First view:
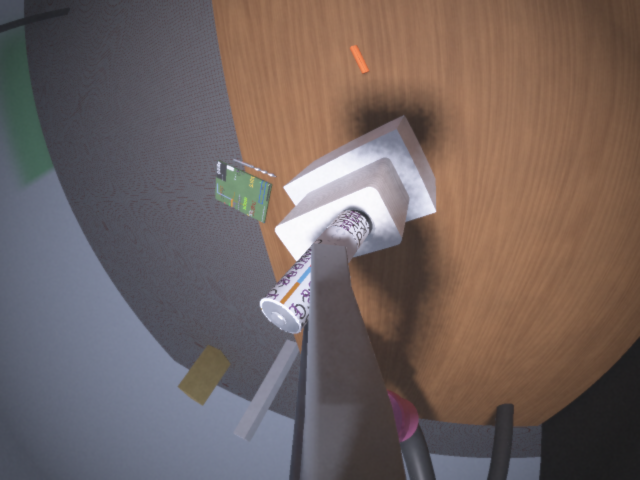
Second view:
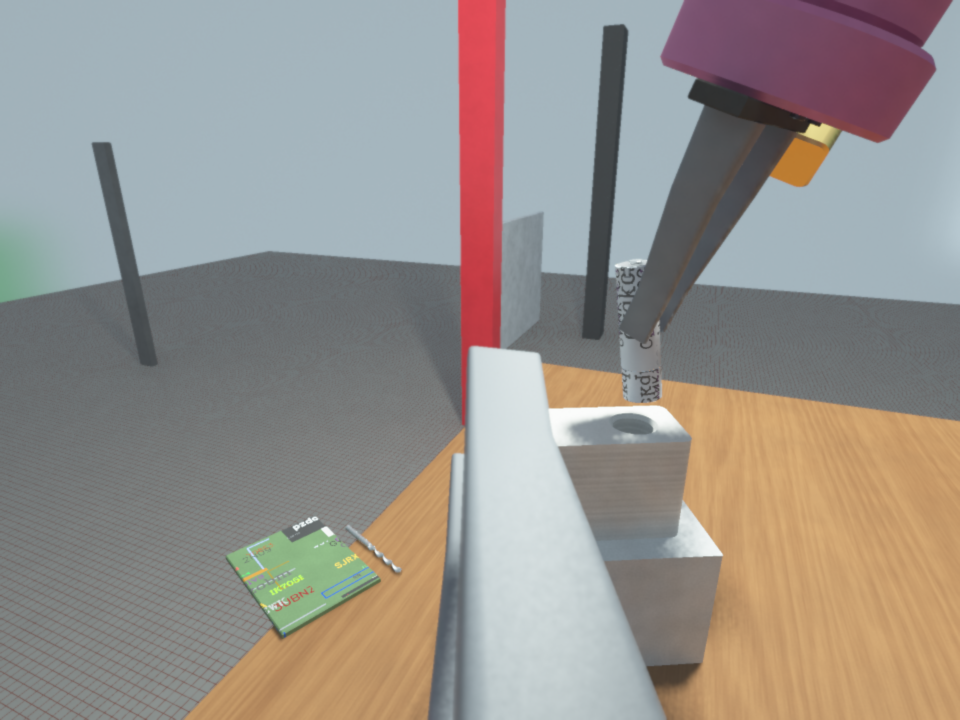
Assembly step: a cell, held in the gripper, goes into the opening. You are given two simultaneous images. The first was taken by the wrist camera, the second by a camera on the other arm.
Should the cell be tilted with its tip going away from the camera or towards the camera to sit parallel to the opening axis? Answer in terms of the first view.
Away

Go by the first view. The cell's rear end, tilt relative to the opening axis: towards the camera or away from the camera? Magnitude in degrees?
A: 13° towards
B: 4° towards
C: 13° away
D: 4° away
D

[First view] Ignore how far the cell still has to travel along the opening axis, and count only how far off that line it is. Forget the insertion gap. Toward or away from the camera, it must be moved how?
Away from the camera

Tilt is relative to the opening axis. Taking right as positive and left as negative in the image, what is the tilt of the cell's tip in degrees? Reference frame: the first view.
7°

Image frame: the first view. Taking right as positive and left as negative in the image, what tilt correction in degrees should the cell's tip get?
-7°
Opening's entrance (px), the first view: [355, 226]
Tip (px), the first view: [353, 225]
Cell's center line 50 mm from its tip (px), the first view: [301, 290]
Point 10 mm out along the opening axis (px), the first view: [350, 235]
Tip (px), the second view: [642, 396]
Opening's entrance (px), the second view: [633, 423]
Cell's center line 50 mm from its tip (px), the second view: [637, 295]
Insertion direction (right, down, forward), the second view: [0.00, 0.94, 0.34]
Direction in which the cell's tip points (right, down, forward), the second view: [0.13, 0.95, 0.29]
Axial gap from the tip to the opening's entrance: 11 mm
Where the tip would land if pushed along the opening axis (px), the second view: [640, 417]
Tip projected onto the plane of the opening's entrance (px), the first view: [358, 214]

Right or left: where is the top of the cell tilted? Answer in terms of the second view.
left

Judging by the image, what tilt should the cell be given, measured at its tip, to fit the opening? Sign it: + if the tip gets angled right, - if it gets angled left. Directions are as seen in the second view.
-8°
